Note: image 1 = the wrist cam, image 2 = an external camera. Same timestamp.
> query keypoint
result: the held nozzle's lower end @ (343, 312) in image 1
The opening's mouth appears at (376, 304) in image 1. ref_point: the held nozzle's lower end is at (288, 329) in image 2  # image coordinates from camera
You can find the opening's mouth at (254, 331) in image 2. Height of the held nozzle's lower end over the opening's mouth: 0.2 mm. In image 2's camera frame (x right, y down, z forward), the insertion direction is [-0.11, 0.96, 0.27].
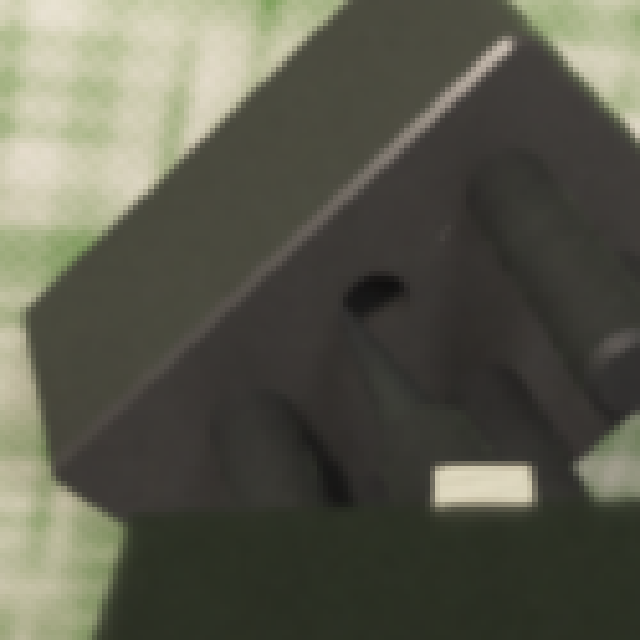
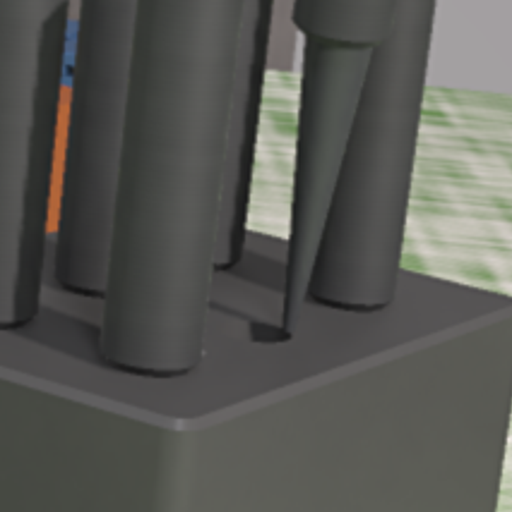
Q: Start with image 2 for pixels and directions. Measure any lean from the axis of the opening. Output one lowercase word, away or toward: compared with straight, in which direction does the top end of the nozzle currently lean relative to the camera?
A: toward
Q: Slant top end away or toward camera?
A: away
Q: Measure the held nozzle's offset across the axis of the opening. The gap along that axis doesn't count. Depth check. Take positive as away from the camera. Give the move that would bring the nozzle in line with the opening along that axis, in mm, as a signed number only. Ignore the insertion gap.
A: -1.4
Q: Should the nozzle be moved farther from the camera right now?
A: No
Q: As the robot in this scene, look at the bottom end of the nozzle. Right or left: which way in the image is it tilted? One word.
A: left
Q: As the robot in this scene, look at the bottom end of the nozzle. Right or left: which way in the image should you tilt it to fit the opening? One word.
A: right
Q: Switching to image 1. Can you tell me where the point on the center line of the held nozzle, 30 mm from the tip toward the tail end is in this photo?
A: (427, 451)
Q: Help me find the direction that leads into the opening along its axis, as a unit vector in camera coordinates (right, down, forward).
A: [-0.31, -0.53, 0.79]
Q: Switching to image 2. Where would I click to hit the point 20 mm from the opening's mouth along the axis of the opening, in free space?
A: (280, 123)
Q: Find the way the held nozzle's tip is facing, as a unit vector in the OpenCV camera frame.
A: [-0.13, 0.91, 0.39]
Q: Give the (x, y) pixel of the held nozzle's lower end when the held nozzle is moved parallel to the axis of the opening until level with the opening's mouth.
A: (288, 332)
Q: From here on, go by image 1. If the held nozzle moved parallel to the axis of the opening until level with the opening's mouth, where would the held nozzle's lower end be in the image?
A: (343, 311)
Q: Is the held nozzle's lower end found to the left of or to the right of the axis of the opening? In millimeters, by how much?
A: left, 3.3 mm
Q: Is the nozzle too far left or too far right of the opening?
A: left
